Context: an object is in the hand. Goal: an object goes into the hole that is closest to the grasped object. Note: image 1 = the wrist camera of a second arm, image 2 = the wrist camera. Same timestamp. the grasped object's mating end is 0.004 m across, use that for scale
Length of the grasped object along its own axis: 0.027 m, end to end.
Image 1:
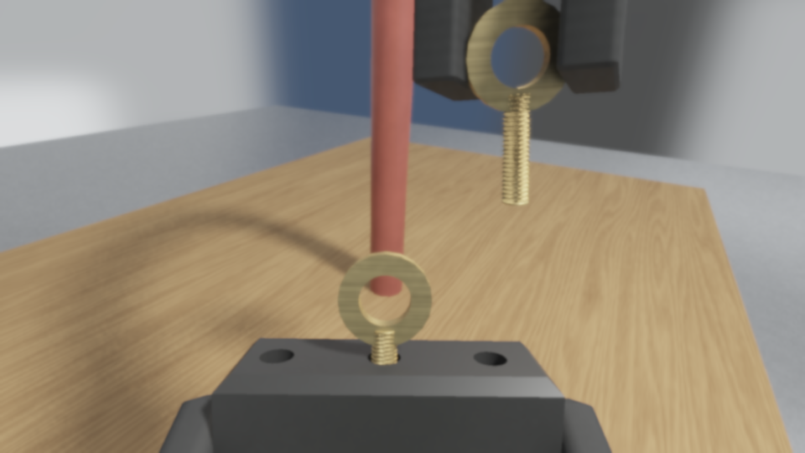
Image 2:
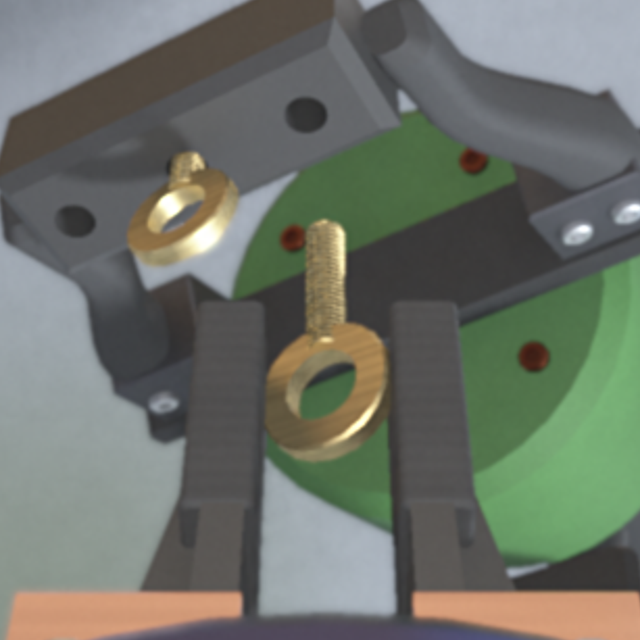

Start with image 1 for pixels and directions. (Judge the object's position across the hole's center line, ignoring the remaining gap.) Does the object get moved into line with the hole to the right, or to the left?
left
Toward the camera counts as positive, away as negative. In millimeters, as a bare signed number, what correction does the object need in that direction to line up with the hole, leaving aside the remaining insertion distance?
0.7
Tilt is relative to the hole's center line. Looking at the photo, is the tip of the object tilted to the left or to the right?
To the right.
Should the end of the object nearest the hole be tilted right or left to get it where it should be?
left
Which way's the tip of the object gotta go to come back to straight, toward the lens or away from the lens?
Toward
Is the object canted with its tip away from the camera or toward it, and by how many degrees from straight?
Tip away from the camera, 12°
